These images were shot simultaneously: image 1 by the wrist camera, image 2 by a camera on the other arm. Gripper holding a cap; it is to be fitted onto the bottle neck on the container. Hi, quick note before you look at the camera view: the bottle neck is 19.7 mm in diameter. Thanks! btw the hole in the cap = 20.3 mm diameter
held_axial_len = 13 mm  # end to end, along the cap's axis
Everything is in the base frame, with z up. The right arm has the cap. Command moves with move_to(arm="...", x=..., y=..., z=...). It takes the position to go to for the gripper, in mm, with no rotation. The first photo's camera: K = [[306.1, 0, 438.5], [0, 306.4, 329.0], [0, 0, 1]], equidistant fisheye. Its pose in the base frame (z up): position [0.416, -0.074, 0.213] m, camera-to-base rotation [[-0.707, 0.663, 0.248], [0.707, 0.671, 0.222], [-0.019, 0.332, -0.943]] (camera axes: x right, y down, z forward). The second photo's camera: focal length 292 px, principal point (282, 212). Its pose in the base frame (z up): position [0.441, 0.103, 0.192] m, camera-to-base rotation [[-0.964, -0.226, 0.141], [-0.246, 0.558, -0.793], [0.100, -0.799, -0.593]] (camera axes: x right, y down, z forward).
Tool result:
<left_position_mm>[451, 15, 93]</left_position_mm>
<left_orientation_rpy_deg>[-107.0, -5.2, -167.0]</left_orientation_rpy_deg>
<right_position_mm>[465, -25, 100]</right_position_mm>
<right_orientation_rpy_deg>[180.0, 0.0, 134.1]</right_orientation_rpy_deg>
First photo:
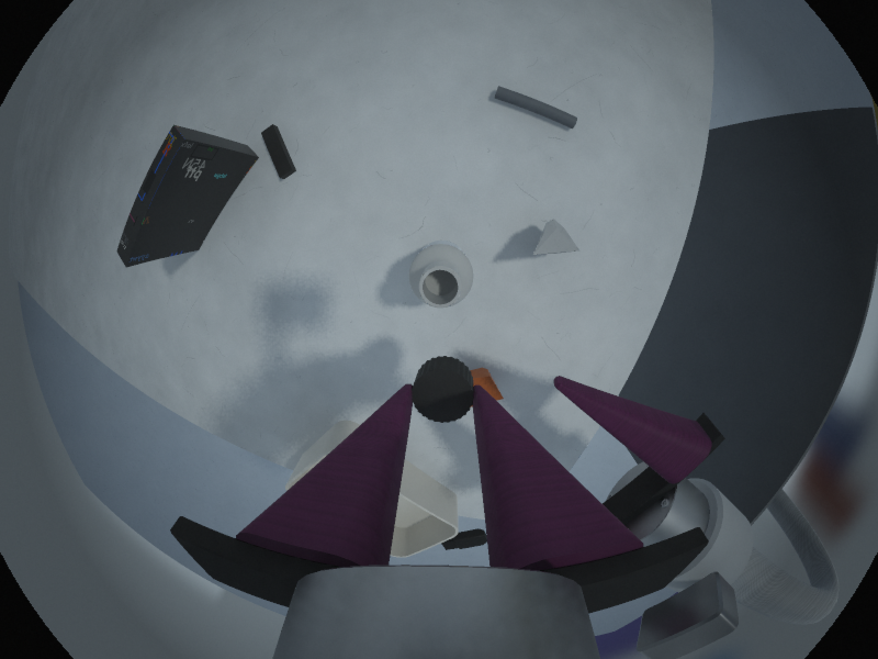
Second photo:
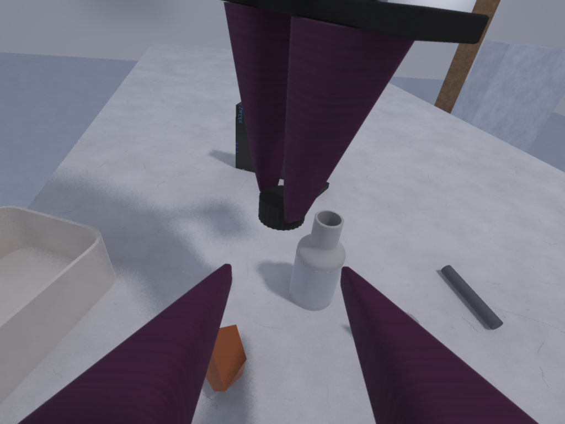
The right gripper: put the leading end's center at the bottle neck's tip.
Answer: move_to(arm="right", x=438, y=-55, z=85)
